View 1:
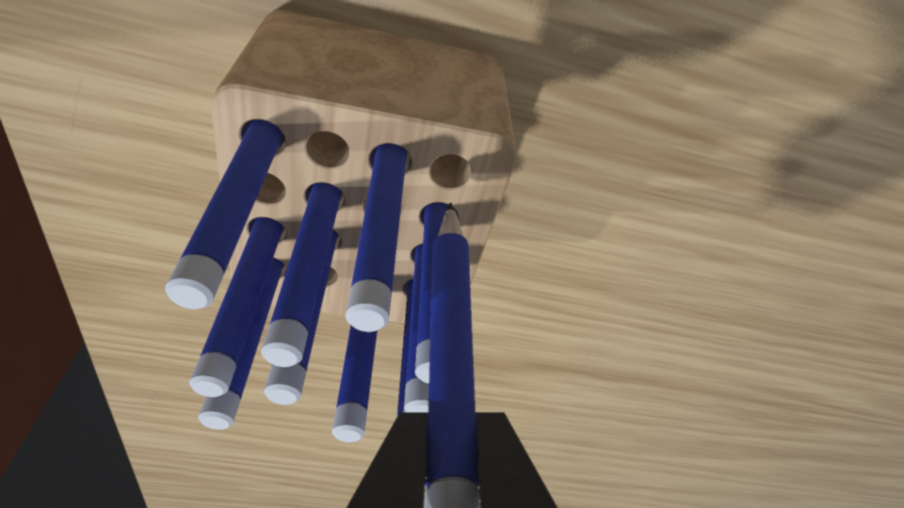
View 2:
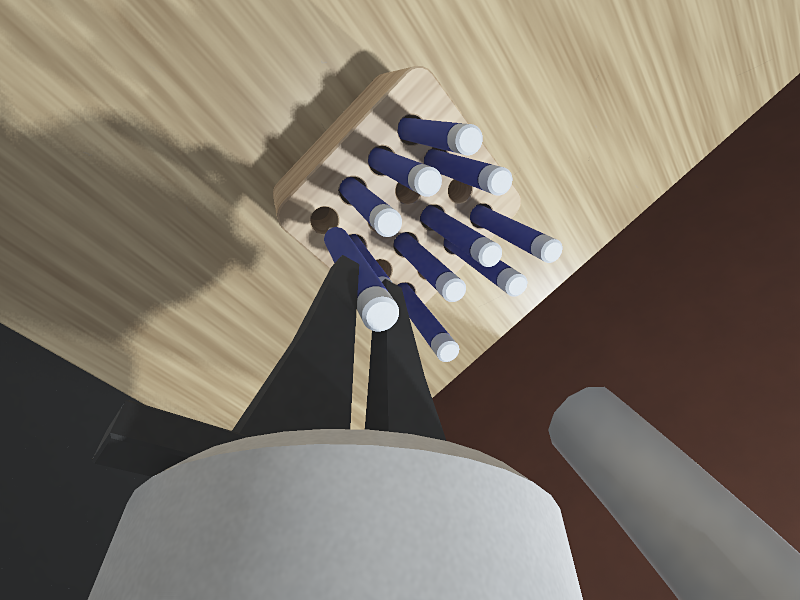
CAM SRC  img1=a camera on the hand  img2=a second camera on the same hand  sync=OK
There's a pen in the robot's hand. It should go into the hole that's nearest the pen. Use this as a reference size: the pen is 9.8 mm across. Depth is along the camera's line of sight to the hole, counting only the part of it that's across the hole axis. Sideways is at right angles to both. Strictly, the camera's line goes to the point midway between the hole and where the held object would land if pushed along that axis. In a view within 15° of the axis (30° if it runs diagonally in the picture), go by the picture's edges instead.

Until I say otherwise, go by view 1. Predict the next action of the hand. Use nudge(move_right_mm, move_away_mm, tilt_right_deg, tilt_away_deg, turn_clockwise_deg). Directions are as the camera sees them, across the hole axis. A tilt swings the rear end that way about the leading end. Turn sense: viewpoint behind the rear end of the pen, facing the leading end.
nudge(0.0, -0.4, 0, 0, 0)
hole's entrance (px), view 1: [450, 172]
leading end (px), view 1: [450, 203]
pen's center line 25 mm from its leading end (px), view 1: [450, 264]
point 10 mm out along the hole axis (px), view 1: [450, 192]
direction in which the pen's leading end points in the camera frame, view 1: [-0.01, -0.71, 0.71]
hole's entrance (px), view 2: [324, 220]
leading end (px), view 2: [329, 228]
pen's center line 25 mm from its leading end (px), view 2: [339, 244]
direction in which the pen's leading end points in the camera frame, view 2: [-0.29, -0.39, 0.87]
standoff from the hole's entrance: 14.9 mm
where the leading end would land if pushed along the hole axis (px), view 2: [325, 220]
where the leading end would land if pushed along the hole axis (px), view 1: [450, 173]

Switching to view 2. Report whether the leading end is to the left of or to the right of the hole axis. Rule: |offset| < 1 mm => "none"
none
